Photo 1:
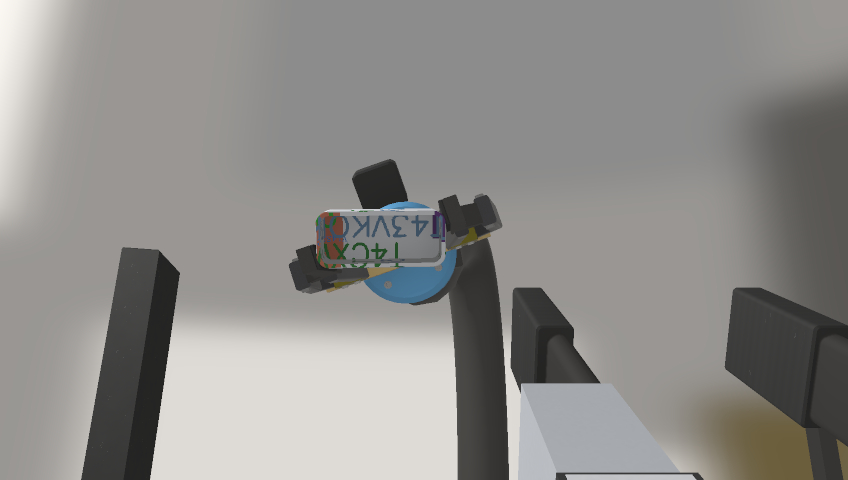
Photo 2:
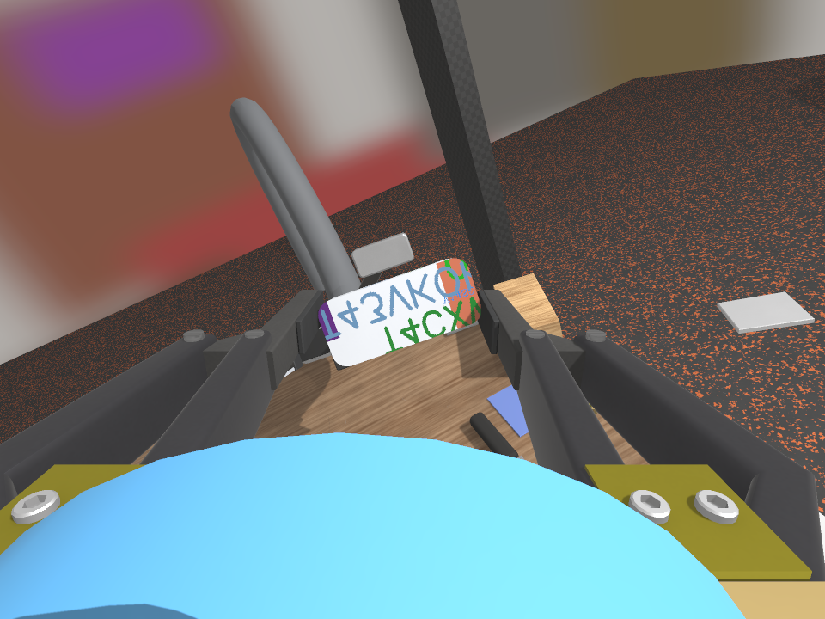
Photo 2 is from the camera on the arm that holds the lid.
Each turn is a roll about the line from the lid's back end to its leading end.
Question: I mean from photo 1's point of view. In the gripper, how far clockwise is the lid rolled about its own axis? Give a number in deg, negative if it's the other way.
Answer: +19

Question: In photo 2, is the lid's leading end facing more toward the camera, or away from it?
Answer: Away
